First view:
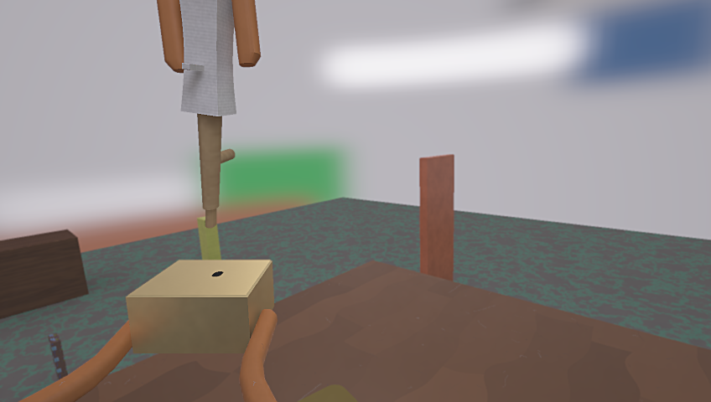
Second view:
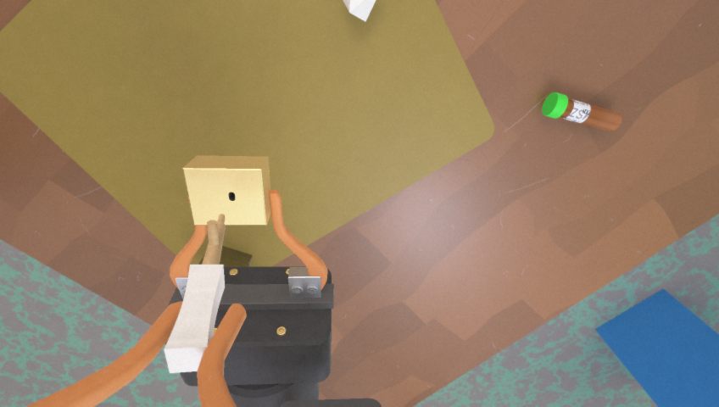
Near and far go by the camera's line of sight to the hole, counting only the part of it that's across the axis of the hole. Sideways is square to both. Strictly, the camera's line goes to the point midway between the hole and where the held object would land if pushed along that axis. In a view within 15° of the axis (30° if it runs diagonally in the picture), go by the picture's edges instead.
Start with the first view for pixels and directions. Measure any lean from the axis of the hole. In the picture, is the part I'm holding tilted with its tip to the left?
Yes
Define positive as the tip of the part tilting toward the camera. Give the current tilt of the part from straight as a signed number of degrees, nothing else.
-10
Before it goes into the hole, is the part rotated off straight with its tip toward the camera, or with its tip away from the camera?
It's rotated with its tip away from the camera.
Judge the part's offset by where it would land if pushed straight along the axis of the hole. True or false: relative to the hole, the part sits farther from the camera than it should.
False
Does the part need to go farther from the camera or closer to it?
Farther from the camera, by 1.6 mm.
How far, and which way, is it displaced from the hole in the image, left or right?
0.7 mm left
